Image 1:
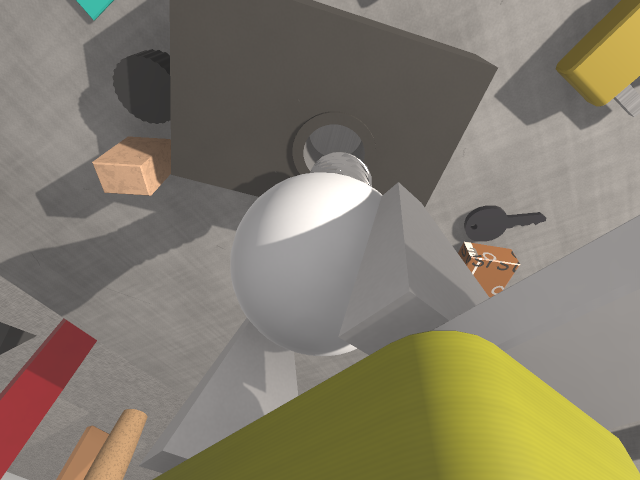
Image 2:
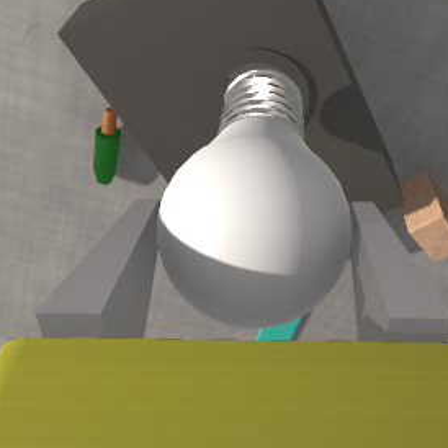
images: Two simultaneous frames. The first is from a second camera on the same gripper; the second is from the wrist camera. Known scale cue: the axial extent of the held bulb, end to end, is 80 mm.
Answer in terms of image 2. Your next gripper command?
Swing the held bulb's tail end 6 degrees towards the camera, pivoting on its leading end. Move the held bulb 1.9 mm left and 6.0 mm away from the camera. Then guide it straight in.
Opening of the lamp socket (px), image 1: (334, 154)
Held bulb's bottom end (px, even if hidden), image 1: (340, 181)
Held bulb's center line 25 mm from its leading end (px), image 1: (333, 209)
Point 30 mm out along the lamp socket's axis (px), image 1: (331, 189)
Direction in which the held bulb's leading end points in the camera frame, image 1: [0.11, -0.52, 0.84]
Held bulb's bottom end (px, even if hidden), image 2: (263, 101)
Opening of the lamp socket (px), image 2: (257, 98)
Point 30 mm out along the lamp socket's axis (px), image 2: (255, 145)
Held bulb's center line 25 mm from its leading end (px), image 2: (260, 150)
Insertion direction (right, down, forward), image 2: [0.01, -0.59, 0.81]
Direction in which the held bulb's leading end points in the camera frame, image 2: [0.03, -0.68, 0.74]
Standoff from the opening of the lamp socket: 13.2 mm
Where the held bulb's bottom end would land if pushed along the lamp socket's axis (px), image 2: (264, 82)
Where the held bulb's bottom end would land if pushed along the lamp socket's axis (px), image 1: (340, 166)
